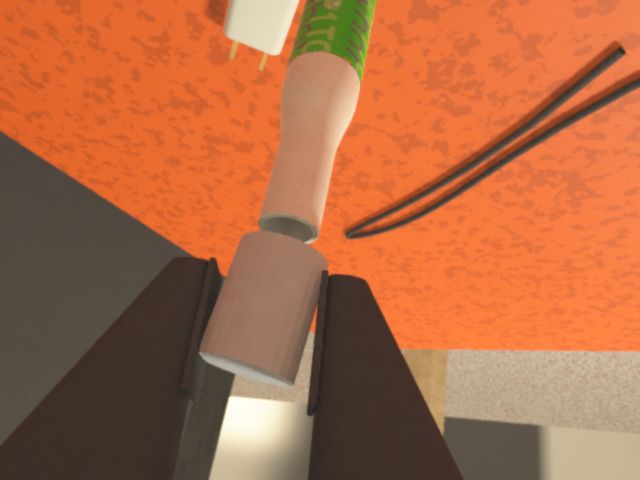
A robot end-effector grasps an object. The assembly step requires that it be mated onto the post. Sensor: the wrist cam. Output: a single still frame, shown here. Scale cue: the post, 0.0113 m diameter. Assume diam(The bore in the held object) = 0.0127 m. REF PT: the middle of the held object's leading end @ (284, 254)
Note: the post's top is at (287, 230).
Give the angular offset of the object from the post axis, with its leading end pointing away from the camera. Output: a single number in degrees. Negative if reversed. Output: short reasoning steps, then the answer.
If it were straight, the object would be seen about 65° from end-on
It's seen about 68° from end-on
Its tail end leans 68 - 65 = 3° farther from the camera, so its leading end points closer to the camera
=> -3
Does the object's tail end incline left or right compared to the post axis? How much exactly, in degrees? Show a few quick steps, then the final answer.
Leading end at (284, 254)
20 mm back along its center line: (247, 362)
If it were straight, that would be at (258, 364)
The difference has a component of 11.2 px left
At about 6.22 px/mm, that's 11.2 / 6.22 = 1.8 mm
Its tail end leans asin(1.8 / 20) = 5° that way, so its leading end points right
=> 5° left
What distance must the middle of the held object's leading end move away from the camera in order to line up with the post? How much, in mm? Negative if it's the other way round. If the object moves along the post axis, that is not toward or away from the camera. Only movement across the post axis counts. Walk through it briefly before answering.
Leading end at (284, 254), post at (287, 230)
Gap along the axis ≈ 4.1 mm
Pushed straight on, it lands at (288, 234)
Its miss has a component of 3.3 px farther from the camera
Scale that way ≈ 2.54 px/mm
Offset = 3.3 / 2.54 = 1.3 mm
=> -1.3
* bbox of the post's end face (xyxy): [257, 214, 318, 245]
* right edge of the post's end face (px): (318, 237)
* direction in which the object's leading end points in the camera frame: [0.28, -0.87, 0.40]
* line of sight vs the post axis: 62°
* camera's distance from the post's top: 8.6 cm
